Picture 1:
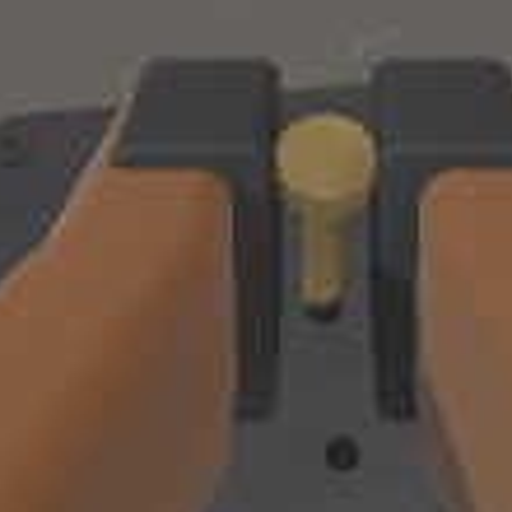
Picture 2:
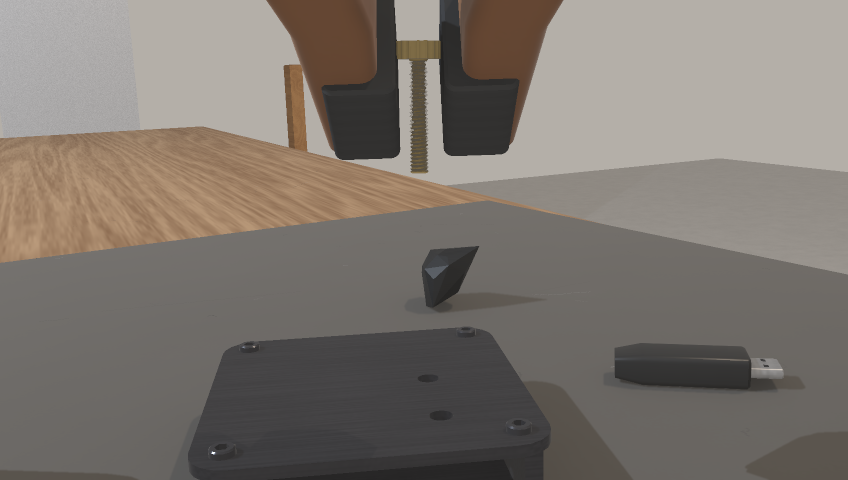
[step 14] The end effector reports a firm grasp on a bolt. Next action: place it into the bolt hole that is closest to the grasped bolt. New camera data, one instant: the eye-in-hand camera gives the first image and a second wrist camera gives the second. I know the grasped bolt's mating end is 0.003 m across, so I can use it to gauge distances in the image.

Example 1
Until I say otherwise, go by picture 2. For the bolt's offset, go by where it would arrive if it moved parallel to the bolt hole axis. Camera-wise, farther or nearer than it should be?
Nearer
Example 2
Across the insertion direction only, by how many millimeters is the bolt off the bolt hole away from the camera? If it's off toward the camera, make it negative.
-1.4 mm
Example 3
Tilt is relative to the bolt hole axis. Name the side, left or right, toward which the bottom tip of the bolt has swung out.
left
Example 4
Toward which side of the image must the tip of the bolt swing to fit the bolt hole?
Right
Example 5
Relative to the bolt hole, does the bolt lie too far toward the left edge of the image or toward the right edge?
It lies too far toward the left edge.
